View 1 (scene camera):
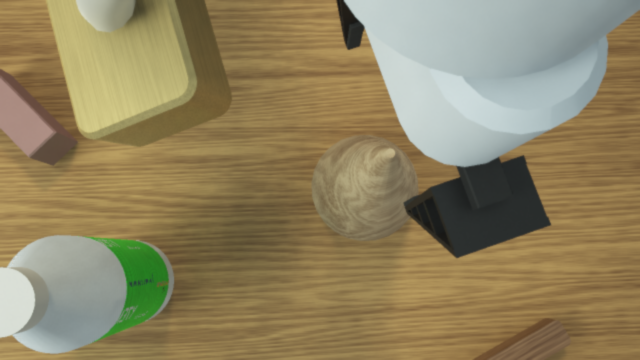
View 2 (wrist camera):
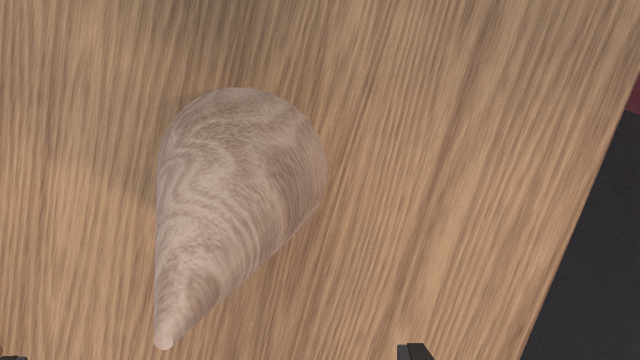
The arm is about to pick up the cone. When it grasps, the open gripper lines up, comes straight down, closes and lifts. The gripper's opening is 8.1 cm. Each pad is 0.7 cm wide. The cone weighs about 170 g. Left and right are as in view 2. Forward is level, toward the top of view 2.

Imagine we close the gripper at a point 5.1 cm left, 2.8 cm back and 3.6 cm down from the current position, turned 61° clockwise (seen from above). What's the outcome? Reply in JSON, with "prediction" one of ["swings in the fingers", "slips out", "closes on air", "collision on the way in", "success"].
{"prediction": "closes on air"}
